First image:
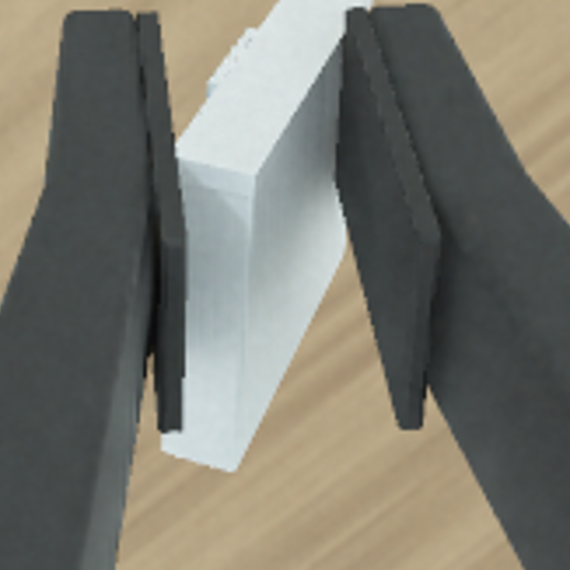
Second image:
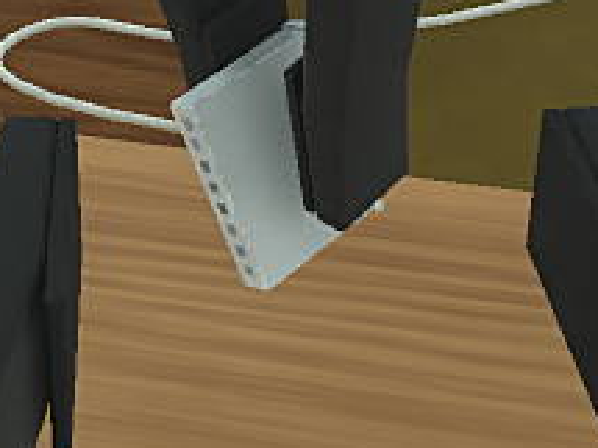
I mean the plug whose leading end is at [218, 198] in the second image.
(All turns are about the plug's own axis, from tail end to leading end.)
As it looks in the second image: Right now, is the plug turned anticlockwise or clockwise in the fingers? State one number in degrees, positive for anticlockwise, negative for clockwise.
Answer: 24
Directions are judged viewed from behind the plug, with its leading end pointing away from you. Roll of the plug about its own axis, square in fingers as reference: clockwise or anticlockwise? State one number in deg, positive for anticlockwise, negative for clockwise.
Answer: -24
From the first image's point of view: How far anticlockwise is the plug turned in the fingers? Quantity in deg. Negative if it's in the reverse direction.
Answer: -24
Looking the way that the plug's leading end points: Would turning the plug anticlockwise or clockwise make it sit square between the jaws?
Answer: Anticlockwise
